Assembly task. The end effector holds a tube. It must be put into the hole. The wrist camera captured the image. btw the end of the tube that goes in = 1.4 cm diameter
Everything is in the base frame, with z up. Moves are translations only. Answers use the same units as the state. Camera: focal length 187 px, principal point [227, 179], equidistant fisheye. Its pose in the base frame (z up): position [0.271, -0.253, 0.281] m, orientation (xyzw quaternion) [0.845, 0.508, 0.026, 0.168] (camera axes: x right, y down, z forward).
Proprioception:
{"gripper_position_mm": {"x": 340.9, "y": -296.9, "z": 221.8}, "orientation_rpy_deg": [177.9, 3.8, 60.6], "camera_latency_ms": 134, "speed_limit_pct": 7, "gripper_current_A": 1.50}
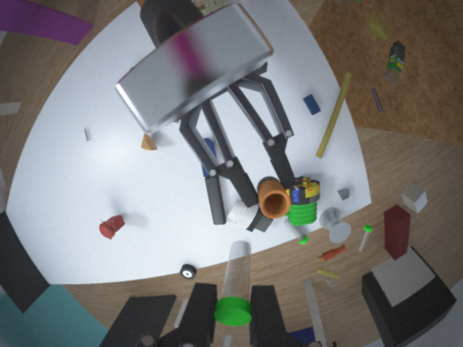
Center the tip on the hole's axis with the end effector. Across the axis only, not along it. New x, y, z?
{"x": 328.5, "y": -263.1, "z": 219.8}
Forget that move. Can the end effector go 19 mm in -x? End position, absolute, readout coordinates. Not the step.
{"x": 321.9, "y": -296.9, "z": 221.8}
